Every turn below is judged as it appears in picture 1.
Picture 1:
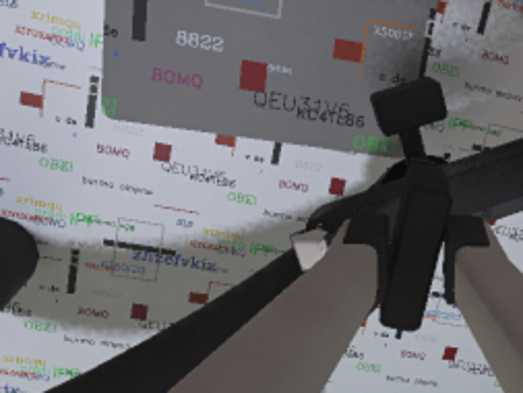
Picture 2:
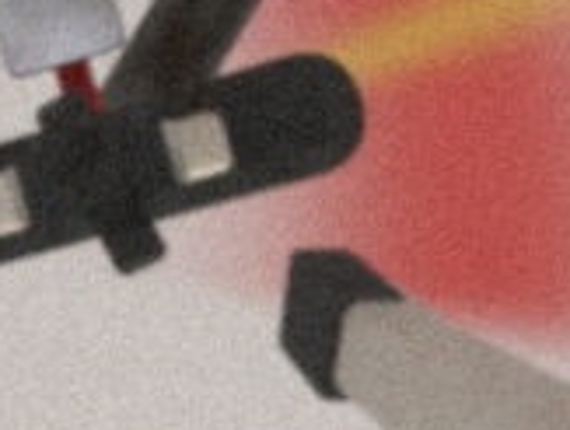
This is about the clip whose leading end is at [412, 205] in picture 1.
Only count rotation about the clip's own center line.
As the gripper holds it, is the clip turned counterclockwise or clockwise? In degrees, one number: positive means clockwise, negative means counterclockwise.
12
